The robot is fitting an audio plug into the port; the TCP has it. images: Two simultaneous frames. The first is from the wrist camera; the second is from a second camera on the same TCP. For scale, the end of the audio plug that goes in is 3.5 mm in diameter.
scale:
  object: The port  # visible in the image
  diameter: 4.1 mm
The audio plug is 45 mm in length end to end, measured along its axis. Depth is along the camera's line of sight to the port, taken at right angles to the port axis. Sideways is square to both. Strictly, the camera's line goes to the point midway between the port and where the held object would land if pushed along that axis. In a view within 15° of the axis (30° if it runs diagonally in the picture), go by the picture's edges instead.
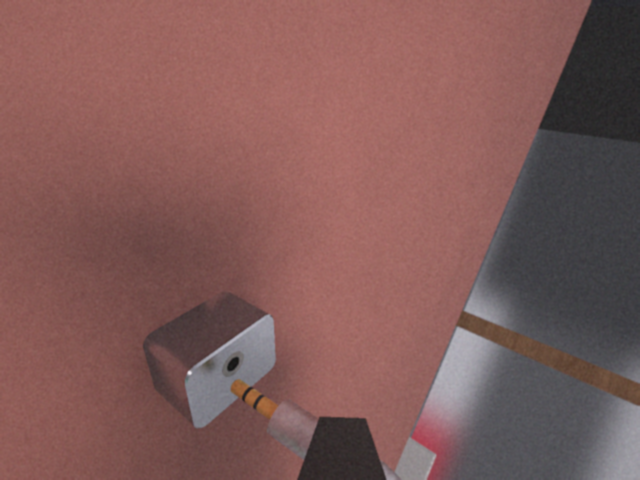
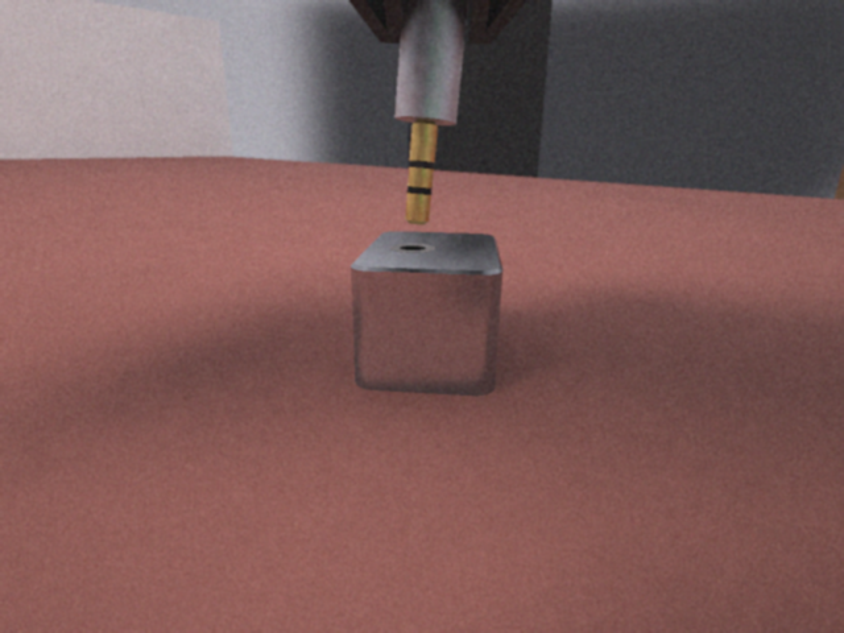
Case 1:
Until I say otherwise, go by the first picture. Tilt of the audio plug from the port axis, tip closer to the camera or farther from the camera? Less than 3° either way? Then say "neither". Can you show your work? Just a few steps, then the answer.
If it were straight, the audio plug would be seen about 57° from end-on
It's seen about 63° from end-on
Its rear end leans 63 - 57 = 6° farther from the camera, so its tip points closer to the camera
=> closer

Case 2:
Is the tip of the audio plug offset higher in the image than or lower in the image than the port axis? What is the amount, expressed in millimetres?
lower, 3.6 mm

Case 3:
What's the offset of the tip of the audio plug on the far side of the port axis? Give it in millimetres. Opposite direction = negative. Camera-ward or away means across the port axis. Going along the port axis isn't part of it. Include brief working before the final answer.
The first picture: tip at (234,384), port at (233,364)
The second picture: tip at (416,223), port at (412,248)
Let g be the gap along the axis, d the offset away from the first picture's camera, and s the offset downward in the first picture
s ≈ 3.6 mm
In the first picture it looks 3.1 mm out along the axis: 0.82 g + 0.57 d - 0.01 s = 3.1
In the second picture it looks 0.6 mm across the axis (right is positive): 0.93 d + 0.36 s = 0.6
Solving: g = 4.3 mm, d = -0.7 mm
=> -0.7

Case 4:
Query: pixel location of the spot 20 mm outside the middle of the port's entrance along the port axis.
(292,407)

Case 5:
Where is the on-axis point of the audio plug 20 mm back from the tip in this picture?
(300,431)

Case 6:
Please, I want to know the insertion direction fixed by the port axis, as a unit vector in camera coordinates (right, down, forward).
[-0.79, -0.31, 0.53]

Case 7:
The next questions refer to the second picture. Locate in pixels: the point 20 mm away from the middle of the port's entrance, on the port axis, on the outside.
(413,108)

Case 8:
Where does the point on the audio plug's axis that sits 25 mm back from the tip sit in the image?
(433,31)

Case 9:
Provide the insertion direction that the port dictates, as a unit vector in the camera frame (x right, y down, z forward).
[-0.01, 0.94, 0.34]

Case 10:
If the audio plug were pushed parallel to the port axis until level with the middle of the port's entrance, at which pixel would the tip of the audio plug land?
(416,253)

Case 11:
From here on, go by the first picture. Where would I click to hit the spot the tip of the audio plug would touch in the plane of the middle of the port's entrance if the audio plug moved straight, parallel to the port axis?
(222,375)

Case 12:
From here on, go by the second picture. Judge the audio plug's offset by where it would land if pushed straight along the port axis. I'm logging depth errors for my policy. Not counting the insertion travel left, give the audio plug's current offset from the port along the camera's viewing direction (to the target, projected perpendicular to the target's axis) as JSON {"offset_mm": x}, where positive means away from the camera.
{"offset_mm": -3.7}

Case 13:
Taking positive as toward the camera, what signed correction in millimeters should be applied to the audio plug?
-3.7 mm
